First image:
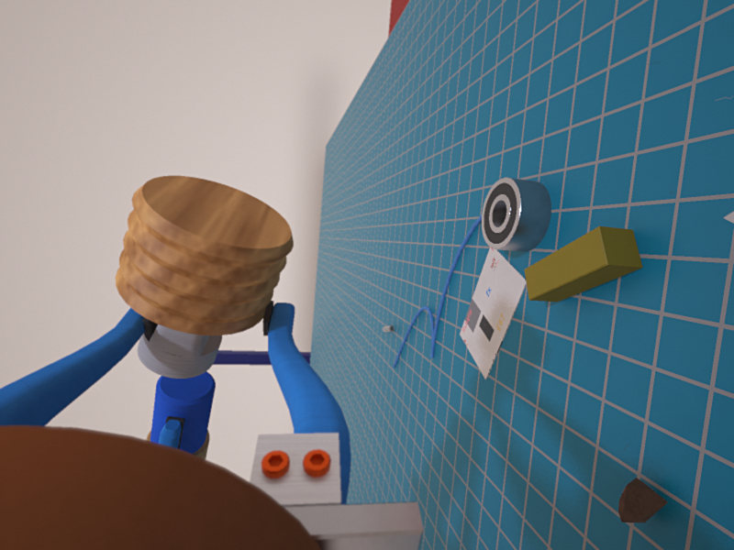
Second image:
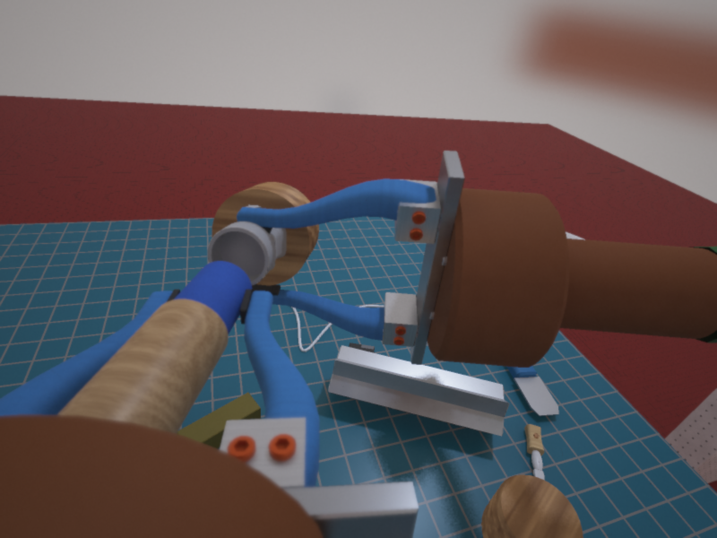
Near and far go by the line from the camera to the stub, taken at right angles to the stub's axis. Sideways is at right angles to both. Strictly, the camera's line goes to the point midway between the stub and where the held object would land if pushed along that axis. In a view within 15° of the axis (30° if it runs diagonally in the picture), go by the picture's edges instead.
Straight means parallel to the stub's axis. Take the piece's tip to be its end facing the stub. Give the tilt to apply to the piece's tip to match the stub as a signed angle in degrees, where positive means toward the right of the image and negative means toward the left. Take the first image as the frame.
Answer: +7.2°
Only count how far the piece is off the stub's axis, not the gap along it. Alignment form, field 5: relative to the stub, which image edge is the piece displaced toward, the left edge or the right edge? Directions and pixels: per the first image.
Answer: Left edge
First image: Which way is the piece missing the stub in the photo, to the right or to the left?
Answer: It's missing it to the left.
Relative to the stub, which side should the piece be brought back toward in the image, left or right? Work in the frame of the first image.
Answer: Right
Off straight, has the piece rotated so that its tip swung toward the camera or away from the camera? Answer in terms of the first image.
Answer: Away from the camera
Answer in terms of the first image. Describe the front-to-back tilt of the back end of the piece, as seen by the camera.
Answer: Leaning toward the camera
